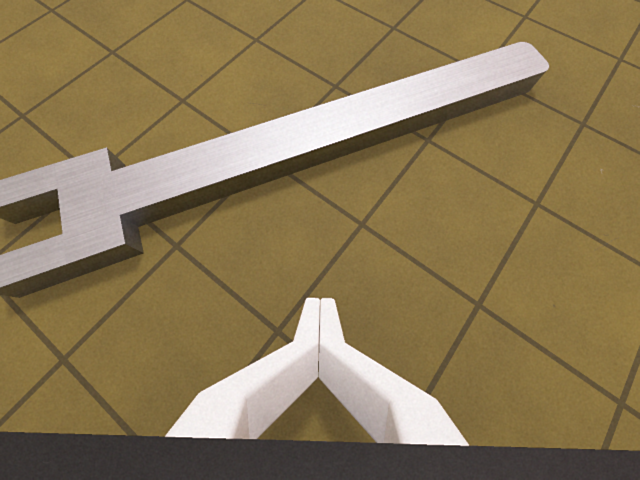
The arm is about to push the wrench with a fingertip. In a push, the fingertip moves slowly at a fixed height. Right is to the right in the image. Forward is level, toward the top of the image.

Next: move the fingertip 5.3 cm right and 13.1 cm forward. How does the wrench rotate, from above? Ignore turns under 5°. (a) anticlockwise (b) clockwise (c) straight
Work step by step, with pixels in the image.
The push goes from (319, 315) to (432, 31).
In the image, it goes mostly up.
The center of mass is at (274, 150).
The push's line passes right of the center of mass.
Pushing up, right of the center of mass, turns it counterclockwise.
Answer: a

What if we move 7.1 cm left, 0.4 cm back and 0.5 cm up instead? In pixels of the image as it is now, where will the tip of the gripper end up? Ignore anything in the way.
(83, 328)
